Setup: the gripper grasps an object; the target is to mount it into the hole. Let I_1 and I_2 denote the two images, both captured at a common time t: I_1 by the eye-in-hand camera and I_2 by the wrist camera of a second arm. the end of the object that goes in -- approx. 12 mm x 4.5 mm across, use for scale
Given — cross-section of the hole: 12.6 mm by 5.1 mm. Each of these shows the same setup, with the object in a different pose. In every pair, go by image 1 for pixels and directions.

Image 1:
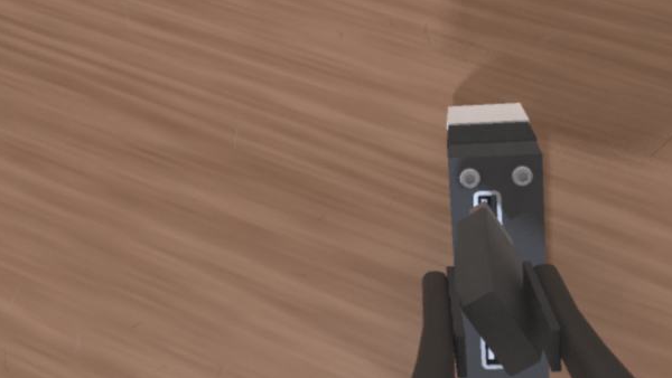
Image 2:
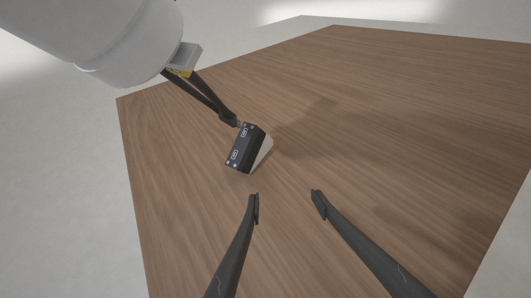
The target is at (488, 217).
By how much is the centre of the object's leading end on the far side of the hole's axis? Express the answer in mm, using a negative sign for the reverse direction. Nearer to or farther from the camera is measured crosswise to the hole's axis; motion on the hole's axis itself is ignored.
-5.4
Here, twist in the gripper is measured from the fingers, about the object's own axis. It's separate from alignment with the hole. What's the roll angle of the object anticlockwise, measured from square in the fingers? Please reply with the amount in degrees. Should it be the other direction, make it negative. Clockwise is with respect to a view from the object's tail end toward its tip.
+31
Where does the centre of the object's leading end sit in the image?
(490, 224)
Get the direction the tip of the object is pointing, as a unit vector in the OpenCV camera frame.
[0.07, -0.22, 0.97]
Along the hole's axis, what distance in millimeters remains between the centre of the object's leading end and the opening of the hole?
19.5 mm

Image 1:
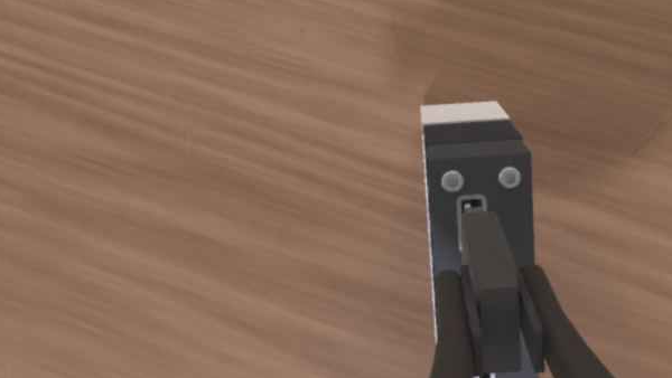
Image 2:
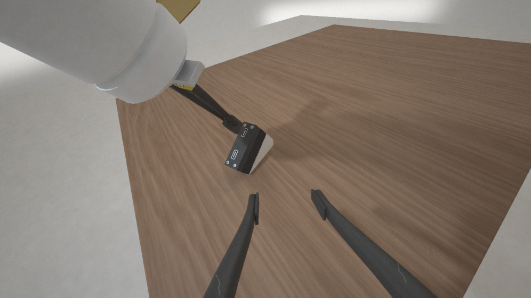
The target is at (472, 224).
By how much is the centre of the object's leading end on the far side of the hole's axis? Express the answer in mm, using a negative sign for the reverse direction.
0.0
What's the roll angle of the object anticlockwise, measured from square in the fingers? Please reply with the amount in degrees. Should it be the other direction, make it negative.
0
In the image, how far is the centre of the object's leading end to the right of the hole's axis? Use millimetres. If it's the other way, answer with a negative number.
0.0
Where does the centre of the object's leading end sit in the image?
(474, 231)
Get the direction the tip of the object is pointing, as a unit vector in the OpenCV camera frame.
[-0.01, -0.17, 0.99]
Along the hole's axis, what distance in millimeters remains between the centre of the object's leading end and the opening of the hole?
4.9 mm

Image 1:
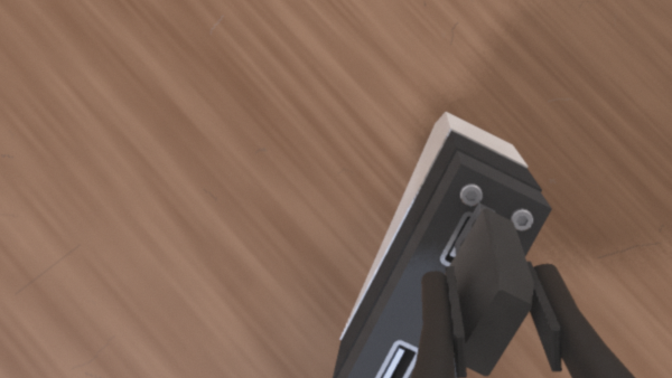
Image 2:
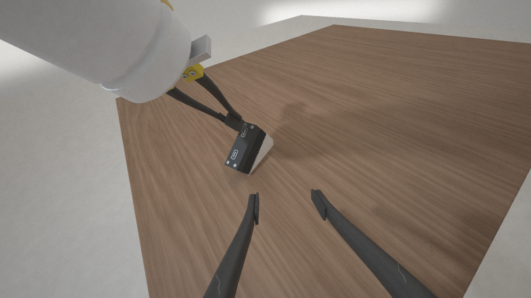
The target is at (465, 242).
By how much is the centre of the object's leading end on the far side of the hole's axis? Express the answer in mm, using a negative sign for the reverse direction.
-4.2
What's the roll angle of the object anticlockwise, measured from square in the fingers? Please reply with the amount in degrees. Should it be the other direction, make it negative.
-32
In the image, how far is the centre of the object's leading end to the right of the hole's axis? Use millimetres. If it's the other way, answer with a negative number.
+3.1
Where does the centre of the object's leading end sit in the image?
(474, 227)
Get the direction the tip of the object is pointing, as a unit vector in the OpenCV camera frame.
[0.01, -0.20, 0.98]
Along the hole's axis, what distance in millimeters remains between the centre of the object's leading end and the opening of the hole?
3.4 mm

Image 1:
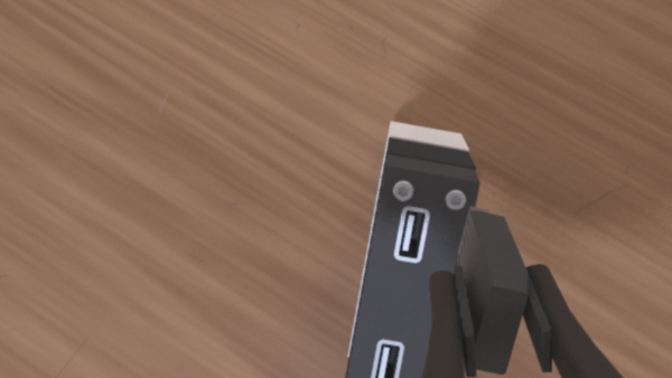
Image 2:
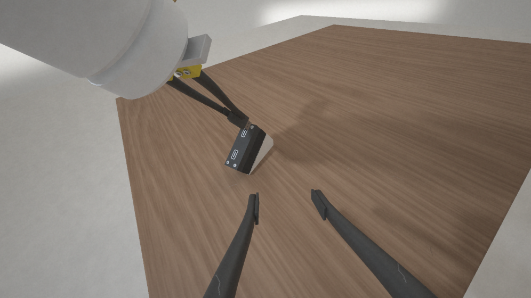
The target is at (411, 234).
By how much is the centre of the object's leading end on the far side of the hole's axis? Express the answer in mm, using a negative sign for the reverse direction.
-3.5
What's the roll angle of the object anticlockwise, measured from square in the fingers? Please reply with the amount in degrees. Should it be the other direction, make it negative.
-17
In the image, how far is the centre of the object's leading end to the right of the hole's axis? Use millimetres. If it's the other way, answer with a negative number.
+15.0
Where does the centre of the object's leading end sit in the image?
(472, 231)
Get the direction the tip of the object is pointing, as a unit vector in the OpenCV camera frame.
[-0.01, -0.17, 0.99]
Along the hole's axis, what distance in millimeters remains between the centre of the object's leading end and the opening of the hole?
15.3 mm
